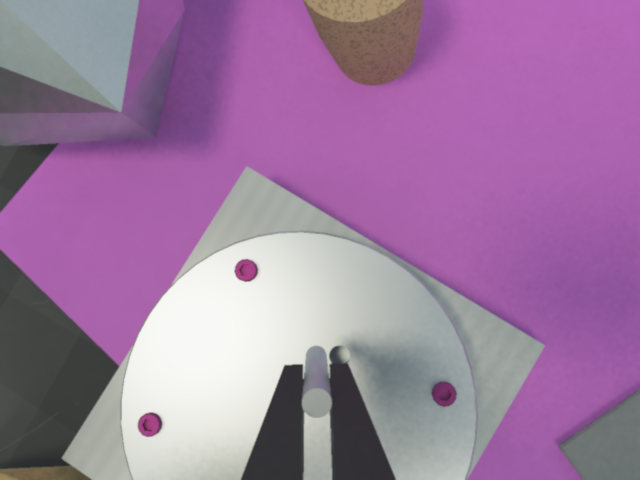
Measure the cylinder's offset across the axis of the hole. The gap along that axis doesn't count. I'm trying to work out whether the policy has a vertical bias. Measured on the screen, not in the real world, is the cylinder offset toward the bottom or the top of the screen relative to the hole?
Top
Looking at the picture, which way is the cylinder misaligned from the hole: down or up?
Up
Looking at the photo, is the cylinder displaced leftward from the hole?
Yes
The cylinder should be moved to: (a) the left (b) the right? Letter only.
b
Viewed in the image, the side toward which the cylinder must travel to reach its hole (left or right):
Right
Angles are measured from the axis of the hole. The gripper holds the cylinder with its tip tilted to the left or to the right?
The tip is tilted to the left.
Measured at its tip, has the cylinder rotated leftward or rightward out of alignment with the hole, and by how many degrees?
Leftward, 4°
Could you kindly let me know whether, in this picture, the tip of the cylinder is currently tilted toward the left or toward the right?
The tip is tilted toward the left.
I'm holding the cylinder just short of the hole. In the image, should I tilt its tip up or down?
Down
